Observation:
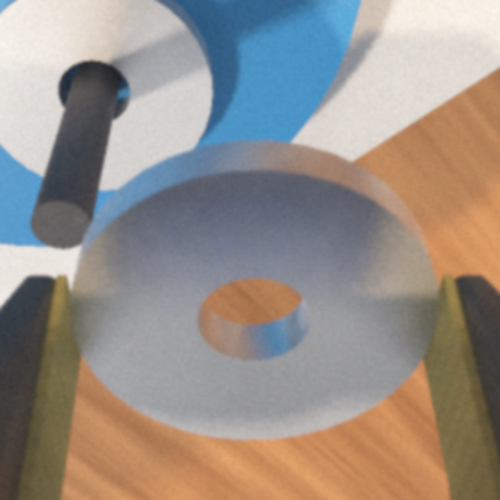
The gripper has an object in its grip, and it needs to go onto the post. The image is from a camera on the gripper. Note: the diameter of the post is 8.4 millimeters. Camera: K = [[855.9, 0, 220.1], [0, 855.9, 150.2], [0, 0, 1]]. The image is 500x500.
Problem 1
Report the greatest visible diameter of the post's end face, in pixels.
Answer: 61
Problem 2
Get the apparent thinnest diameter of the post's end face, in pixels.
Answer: 48
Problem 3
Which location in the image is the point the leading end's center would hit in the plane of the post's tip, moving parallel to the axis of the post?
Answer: (247, 203)
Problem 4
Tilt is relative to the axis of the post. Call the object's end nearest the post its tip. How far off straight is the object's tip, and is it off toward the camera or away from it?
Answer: 1.7°, toward the camera
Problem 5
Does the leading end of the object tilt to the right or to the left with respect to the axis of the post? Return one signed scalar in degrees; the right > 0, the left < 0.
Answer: 0.4
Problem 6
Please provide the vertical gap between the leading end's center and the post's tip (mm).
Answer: 17.0
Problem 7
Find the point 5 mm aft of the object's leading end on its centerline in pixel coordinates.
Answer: (253, 315)
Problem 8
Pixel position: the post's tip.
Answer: (60, 225)
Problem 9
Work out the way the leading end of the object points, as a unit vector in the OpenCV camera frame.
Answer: [0.00, -0.55, 0.83]
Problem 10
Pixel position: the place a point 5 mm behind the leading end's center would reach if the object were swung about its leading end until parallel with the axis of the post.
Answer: (254, 314)
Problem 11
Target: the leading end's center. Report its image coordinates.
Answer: (252, 285)
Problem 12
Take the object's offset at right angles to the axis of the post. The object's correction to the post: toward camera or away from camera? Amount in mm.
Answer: Away from camera, 6.9 mm.
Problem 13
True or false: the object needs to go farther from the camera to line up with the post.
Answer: True
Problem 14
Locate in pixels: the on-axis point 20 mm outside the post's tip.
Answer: (34, 327)
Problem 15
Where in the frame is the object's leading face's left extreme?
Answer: (77, 268)
